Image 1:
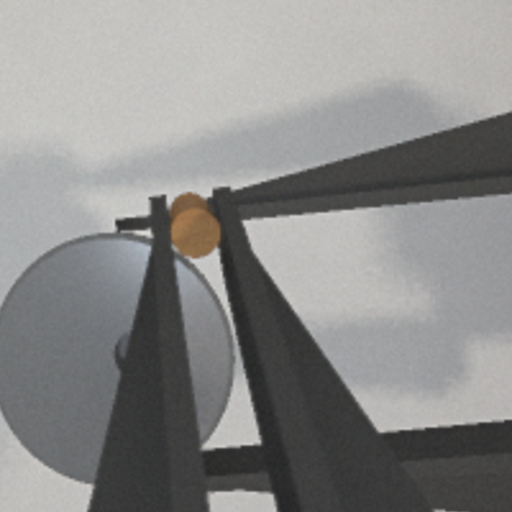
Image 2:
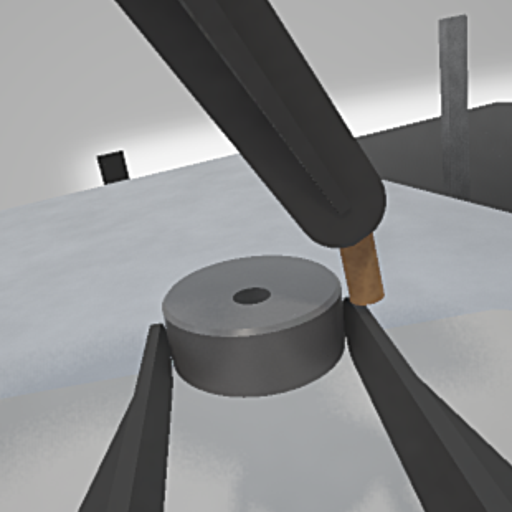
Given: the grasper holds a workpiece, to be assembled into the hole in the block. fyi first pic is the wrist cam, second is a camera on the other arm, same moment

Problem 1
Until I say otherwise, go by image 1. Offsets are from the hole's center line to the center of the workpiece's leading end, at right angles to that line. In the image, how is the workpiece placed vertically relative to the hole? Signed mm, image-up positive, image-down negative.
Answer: +28.5 mm
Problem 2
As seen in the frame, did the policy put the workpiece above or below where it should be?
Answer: Above
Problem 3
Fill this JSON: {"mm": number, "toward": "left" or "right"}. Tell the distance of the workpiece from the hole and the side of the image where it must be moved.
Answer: {"mm": 10.3, "toward": "left"}
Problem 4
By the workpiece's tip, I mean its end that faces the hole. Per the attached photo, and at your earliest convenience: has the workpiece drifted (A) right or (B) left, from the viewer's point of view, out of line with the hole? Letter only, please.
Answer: A
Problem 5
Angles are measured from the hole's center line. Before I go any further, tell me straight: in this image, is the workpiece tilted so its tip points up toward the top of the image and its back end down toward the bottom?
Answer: Yes
